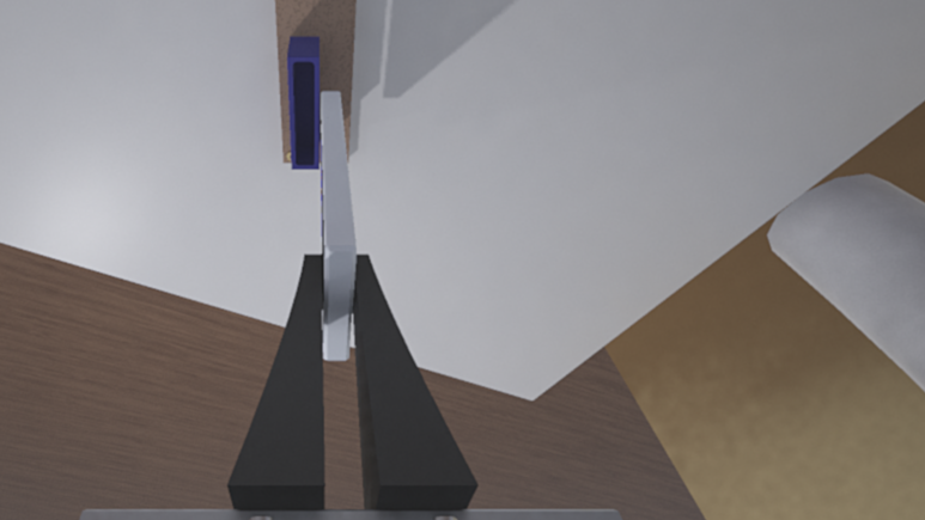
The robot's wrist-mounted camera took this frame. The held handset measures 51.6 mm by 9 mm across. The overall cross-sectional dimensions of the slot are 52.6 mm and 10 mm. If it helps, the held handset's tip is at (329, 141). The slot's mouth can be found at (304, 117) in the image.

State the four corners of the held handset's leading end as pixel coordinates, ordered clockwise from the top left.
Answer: (323, 92), (337, 92), (335, 183), (322, 183)
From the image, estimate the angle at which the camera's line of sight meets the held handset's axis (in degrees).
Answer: 26°
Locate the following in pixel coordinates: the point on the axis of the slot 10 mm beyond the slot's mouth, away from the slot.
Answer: (304, 126)
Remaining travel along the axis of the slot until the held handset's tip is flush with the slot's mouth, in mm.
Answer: 0.2 mm
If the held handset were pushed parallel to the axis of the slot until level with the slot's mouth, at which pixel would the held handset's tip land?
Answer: (329, 141)
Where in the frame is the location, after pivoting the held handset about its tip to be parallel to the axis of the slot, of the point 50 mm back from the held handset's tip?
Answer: (332, 194)
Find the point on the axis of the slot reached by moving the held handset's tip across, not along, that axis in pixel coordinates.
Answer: (304, 117)
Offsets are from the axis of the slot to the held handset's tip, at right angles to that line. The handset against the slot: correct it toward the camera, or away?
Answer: toward the camera
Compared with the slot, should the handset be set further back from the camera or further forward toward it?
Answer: Further forward
